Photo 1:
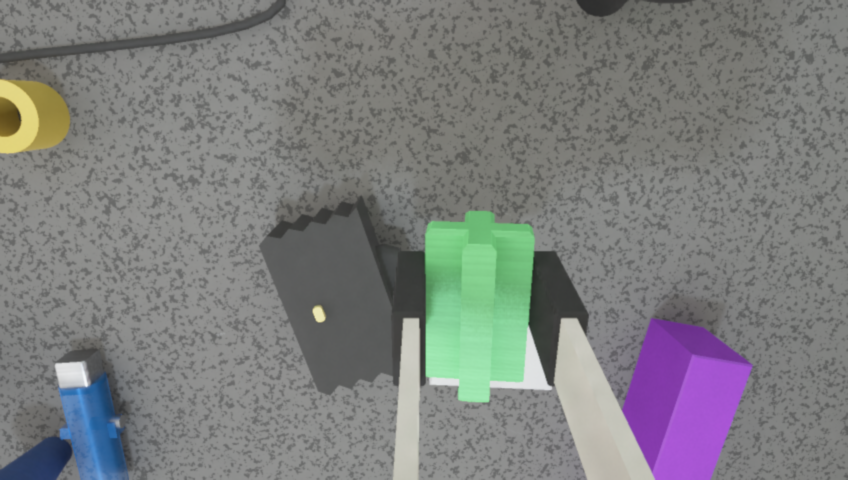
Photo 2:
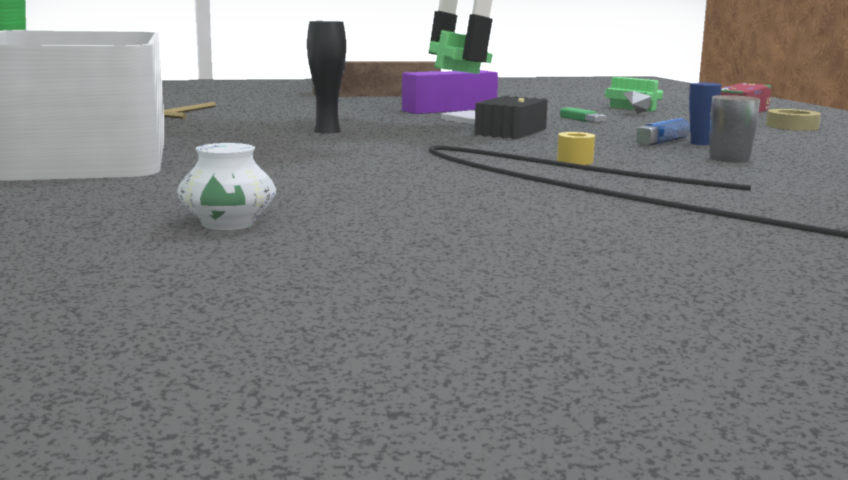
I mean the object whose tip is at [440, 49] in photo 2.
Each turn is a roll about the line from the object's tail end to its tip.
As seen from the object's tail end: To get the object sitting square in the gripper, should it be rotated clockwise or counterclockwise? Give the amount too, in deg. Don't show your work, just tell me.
Clockwise, 5.6 degrees
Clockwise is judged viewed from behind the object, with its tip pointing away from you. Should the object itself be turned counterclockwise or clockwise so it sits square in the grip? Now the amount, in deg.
Clockwise, 5.6 degrees
